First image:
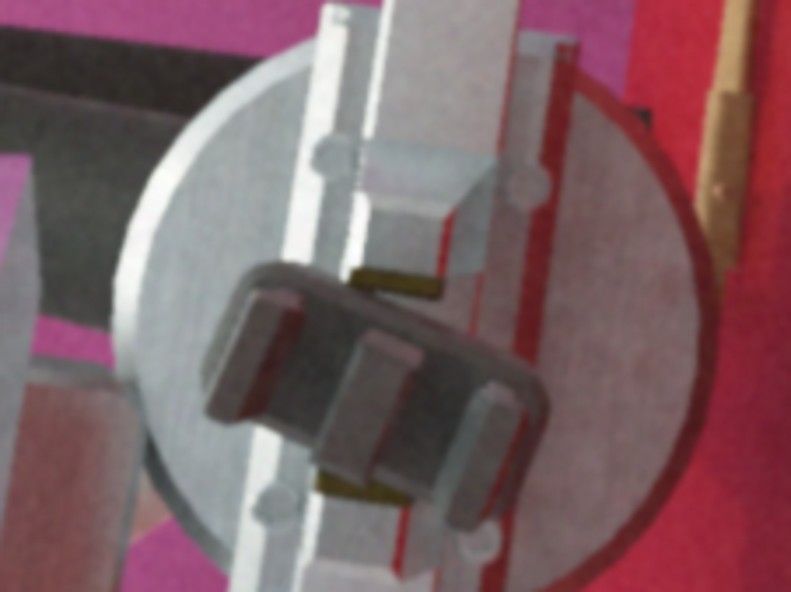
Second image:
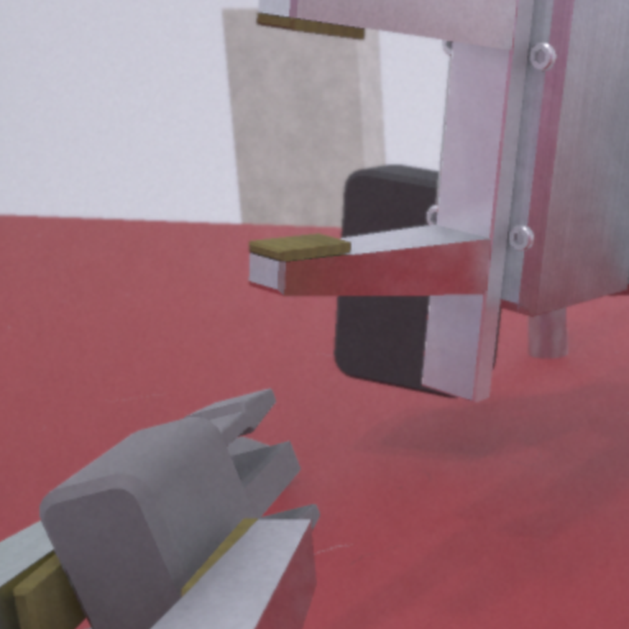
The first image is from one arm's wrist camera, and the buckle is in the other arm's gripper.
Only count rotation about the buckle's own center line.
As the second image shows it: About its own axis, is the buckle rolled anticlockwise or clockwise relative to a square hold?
Anticlockwise

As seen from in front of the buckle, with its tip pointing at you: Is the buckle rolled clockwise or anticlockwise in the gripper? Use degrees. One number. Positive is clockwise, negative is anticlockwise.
+15.1
